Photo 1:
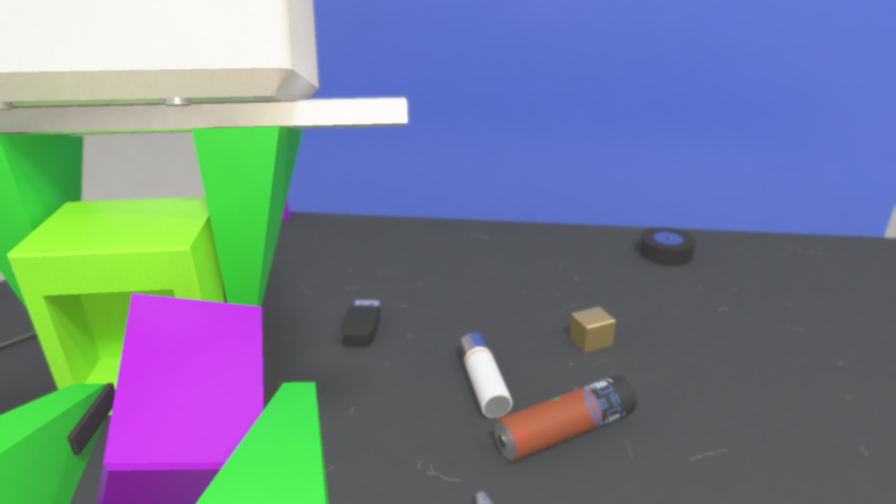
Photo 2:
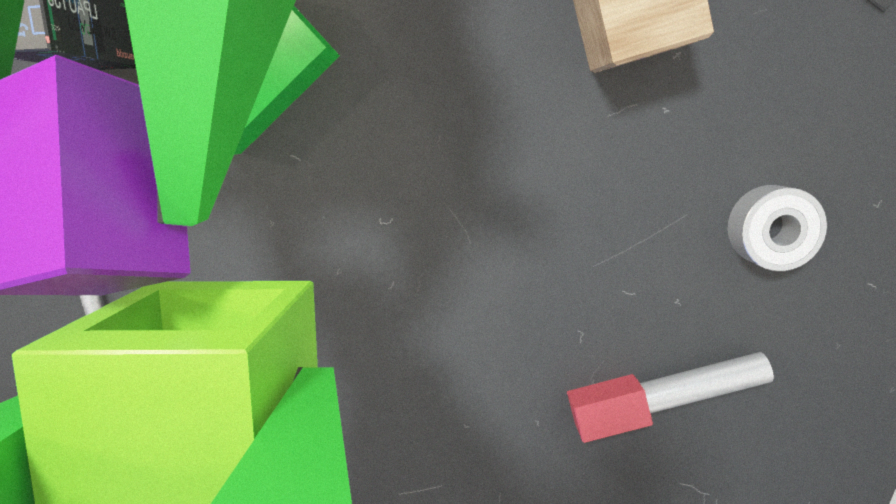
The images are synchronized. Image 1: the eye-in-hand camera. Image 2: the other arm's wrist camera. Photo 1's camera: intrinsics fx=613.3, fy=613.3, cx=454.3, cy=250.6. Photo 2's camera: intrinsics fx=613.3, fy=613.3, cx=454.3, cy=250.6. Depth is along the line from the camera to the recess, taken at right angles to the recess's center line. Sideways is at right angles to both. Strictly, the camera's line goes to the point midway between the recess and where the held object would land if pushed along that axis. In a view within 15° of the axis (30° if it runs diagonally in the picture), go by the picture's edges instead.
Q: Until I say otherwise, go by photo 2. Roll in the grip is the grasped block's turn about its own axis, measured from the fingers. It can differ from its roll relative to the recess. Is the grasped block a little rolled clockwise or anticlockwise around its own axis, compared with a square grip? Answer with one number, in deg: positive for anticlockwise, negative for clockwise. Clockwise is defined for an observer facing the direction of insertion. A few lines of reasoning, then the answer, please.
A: Across its leading end, its midline runs from (20,284) to (141,287)
Square in the fingers, that would run from (46,280) to (119,290)
So it's rolled about 25° clockwise
=> -25
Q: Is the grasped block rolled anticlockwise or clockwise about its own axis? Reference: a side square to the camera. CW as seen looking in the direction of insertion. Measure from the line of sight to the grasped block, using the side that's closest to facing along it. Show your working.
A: Across its leading end, its midline runs from (20,284) to (141,287)
Square to the camera, that would run from (8,291) to (156,281)
So it's rolled about 36° anticlockwise
=> anticlockwise
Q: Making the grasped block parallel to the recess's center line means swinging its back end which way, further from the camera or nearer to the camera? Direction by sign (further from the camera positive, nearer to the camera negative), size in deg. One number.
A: -20
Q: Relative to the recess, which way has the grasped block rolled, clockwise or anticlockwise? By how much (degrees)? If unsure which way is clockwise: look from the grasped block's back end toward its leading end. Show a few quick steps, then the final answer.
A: Across its leading end, its midline runs from (20,284) to (141,287)
Matched to the recess, that would run from (42,280) to (122,290)
So it's rolled about 22° clockwise
=> clockwise, 22 degrees
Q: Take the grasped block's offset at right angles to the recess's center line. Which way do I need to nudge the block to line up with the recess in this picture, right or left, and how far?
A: Right, 16.8 mm
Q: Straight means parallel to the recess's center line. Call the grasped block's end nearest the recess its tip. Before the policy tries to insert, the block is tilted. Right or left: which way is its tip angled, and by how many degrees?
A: Left, 2 degrees
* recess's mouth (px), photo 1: (123,343)
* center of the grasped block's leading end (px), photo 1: (189,333)
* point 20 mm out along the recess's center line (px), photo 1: (84,406)
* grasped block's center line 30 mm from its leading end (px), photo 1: (178,471)
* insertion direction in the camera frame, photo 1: [-0.10, -0.46, 0.88]
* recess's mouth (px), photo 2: (195,307)
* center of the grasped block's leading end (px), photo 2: (86,286)
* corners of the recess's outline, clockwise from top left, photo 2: (83,330), (158,289), (284,289), (241,330)
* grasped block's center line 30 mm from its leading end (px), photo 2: (78,121)
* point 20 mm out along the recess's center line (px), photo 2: (185,199)
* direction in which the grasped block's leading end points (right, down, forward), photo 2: [0.13, 0.98, -0.13]
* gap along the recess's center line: 5.6 mm
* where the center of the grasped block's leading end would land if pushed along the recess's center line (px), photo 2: (90,316)
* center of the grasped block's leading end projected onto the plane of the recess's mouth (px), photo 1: (196,318)
